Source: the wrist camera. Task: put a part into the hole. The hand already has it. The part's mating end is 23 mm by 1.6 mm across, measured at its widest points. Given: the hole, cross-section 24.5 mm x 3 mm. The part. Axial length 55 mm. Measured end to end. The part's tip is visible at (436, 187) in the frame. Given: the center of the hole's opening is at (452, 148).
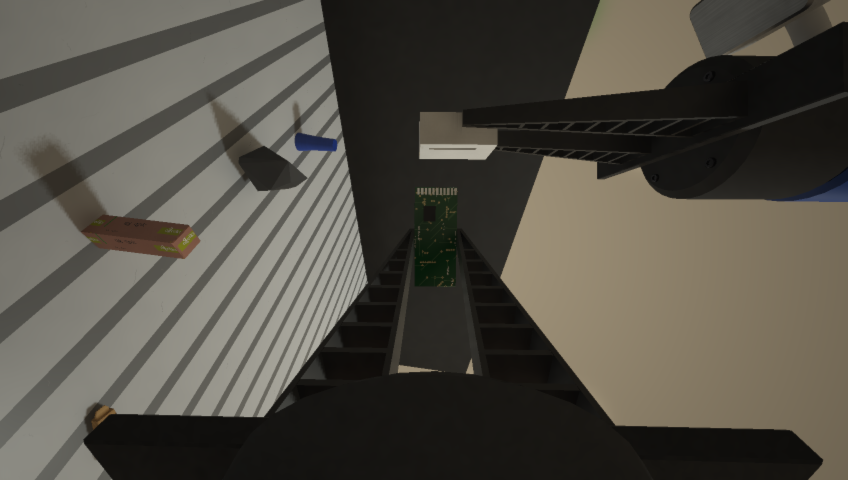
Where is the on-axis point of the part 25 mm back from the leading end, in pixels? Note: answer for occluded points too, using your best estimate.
(435, 233)

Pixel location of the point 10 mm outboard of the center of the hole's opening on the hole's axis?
(452, 168)

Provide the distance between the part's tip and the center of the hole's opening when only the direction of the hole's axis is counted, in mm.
18.5 mm

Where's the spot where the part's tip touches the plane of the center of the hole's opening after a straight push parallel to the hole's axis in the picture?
(436, 153)

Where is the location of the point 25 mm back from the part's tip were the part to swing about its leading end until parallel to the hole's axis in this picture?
(436, 233)

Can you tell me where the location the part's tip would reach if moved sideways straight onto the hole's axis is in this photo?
(452, 184)

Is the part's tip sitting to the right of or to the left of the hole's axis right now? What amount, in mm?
Left, 8.6 mm

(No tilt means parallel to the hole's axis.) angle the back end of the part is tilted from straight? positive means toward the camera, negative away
-7°

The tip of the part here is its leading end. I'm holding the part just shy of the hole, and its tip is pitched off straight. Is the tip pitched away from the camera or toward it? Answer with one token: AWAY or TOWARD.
TOWARD

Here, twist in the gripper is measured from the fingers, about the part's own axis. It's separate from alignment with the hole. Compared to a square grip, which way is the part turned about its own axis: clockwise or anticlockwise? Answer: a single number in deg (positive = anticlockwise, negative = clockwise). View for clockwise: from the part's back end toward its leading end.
-6

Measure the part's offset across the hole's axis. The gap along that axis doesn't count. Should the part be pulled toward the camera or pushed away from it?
pulled

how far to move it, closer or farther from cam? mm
closer, 6.7 mm

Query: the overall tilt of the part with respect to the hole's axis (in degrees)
7 degrees
